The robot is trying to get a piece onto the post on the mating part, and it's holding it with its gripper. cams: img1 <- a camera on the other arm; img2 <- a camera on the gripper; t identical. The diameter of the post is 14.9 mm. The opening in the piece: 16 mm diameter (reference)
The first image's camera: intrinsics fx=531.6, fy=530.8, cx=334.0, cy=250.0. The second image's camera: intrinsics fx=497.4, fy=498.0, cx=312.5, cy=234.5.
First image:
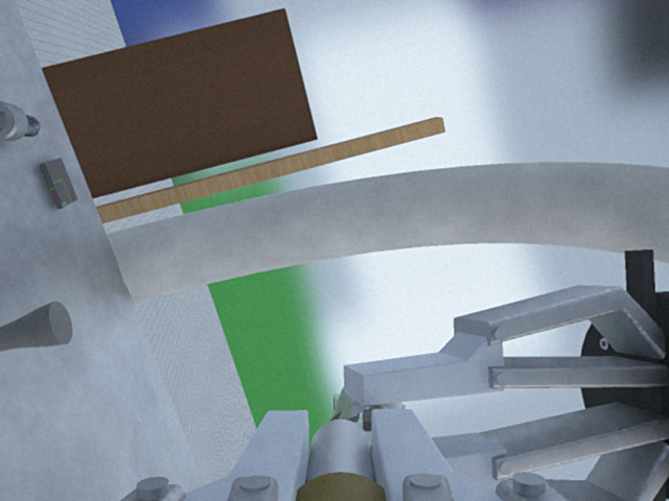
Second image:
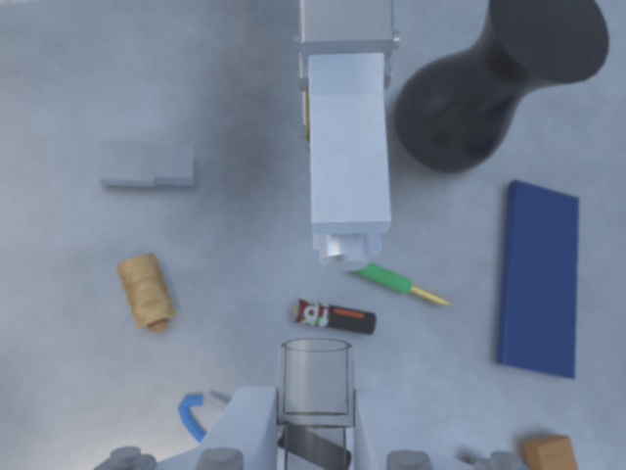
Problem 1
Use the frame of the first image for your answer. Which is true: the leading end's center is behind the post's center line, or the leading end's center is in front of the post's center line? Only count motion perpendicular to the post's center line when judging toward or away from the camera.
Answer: Behind
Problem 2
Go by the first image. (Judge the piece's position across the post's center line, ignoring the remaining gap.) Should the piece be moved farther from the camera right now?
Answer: No
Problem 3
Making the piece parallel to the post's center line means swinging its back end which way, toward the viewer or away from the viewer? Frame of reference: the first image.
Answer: Toward
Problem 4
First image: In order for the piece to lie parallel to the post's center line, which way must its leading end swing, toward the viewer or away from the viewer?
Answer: Away
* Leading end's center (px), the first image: [363, 448]
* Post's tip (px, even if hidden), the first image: [340, 447]
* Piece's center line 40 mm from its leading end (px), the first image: [368, 412]
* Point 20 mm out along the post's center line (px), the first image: [340, 422]
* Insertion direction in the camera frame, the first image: [-0.01, -0.01, -1.00]
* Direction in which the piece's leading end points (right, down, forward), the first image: [-0.10, -0.04, -0.99]
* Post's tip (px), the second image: [345, 266]
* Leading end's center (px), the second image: [316, 345]
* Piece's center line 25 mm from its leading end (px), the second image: [315, 450]
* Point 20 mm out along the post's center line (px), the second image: [348, 337]
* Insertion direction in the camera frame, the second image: [-0.02, -0.95, 0.31]
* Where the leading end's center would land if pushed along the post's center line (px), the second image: [314, 260]
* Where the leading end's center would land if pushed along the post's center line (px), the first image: [368, 482]
